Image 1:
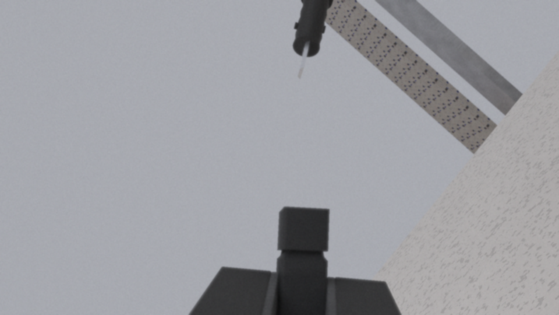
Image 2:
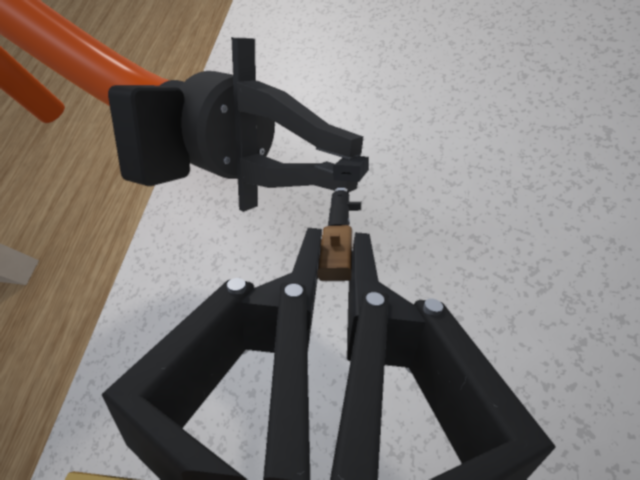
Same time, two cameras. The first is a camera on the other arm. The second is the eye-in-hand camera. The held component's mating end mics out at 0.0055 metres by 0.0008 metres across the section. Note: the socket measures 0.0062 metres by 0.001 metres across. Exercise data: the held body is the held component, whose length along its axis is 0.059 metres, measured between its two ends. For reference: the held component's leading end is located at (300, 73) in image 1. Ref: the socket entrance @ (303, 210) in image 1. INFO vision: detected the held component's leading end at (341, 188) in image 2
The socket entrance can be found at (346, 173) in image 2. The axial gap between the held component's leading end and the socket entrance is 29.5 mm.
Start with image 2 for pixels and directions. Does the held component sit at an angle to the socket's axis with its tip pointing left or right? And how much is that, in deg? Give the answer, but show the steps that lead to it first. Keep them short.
Tip at (341, 188)
50 mm back along its center line: (335, 257)
If it were straight, that would be at (301, 233)
The difference has a component of 33.1 px right
At about 2.83 px/mm, that's 33.1 / 2.83 = 11.7 mm
Its tail end leans asin(11.7 / 50) = 14° that way, so its tip points left
Answer: left, 14°
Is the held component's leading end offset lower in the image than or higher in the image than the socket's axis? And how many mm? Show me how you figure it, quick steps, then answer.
Tip at (341, 188), socket at (346, 173)
Gap along the axis ≈ 29.5 mm
Pushed straight in, it lands at (356, 171)
Its miss has a component of 2.5 px up in the image
Scale that way ≈ 1.88 px/mm
Offset = 2.5 / 1.88 = 1.3 mm
Answer: higher, 1.3 mm
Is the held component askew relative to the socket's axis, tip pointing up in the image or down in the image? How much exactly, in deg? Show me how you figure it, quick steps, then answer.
Tip at (341, 188)
50 mm back along its center line: (335, 257)
If it were straight, that would be at (301, 233)
The difference has a component of 22.0 px down in the image
At about 2.64 px/mm, that's 22.0 / 2.64 = 8.3 mm
Its tail end leans asin(8.3 / 50) = 10° that way, so its tip points up in the image
Answer: up, 10°
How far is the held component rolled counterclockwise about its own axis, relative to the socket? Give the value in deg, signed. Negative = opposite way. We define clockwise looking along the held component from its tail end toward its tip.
2
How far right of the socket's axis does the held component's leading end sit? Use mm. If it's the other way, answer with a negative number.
5.3
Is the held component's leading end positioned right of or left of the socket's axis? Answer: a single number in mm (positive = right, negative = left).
5.3
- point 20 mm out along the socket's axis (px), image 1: (307, 111)
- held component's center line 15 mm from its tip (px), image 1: (313, 16)
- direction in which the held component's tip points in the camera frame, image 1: [-0.20, 0.89, -0.41]
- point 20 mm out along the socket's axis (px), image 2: (335, 184)
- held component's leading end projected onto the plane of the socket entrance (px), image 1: (294, 212)
